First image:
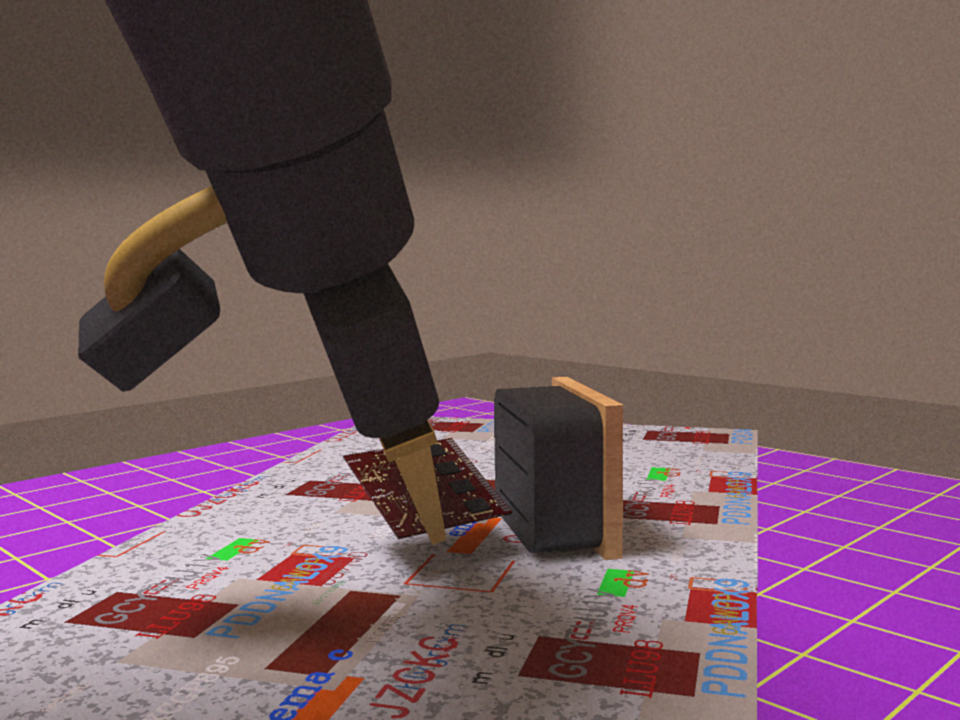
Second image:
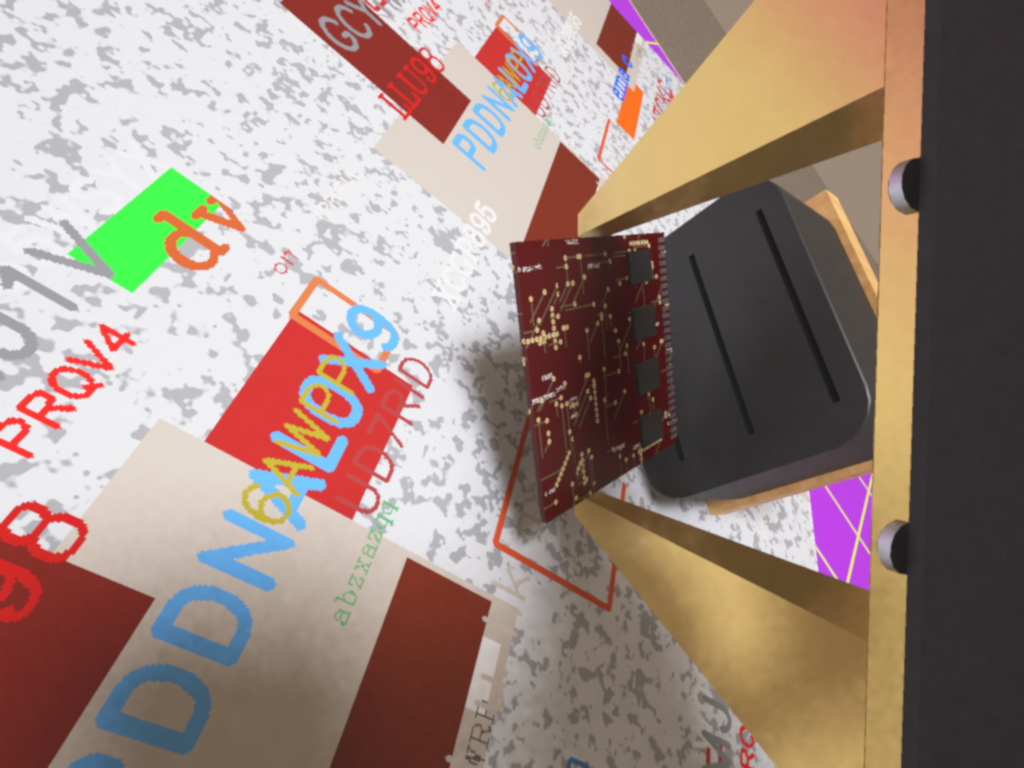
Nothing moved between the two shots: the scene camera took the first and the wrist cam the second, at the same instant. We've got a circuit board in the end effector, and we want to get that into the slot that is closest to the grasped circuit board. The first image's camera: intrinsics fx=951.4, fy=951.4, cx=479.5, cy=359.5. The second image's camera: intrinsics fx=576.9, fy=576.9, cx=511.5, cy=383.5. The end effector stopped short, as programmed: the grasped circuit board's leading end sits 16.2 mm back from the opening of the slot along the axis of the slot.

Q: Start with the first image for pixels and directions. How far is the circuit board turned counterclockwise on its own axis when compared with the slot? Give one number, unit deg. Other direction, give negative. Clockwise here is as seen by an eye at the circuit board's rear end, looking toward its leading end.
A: -27
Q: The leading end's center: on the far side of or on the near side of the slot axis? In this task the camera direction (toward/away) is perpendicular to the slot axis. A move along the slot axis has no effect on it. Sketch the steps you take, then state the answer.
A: The first image: leading end at (480, 474), slot at (512, 459)
The second image: leading end at (668, 339), slot at (719, 338)
Let g be the gap along the axis, d the offset away from the first image's camera, and s the offset downward in the first image
s ≈ 5.8 mm
In the first image it looks 16.0 mm out along the axis: 0.97 g + 0.23 d = 16.0
In the second image it looks 12.3 mm out along the axis: 0.56 g + 0.7 d + 0.45 s = 12.3
Solving: g = 16.3 mm, d = 0.8 mm
So: Far side
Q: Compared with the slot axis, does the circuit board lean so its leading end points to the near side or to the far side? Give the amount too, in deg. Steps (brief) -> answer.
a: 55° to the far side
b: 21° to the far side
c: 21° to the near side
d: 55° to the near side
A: If it were straight, the circuit board would be seen about 79° from end-on
It's seen about 58° from end-on
Its rear end leans 79 - 58 = 21° to the near side, so its leading end points to the far side
So: b
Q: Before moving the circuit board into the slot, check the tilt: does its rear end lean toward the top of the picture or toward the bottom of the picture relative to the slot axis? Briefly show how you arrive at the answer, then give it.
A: Leading end at (480, 474)
50 mm back along its center line: (390, 491)
If it were straight, that would be at (377, 481)
The difference has a component of 10.3 px toward the bottom of the picture
At about 2.16 px/mm, that's 10.3 / 2.16 = 4.8 mm
Its rear end leans asin(4.8 / 50) = 6° that way, so its leading end points toward the top of the picture
So: Down
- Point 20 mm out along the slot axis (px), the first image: (472, 462)
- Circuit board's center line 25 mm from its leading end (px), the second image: (621, 356)
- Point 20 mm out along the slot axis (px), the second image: (677, 325)
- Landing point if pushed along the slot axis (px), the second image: (702, 349)
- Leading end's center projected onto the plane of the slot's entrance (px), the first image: (513, 472)
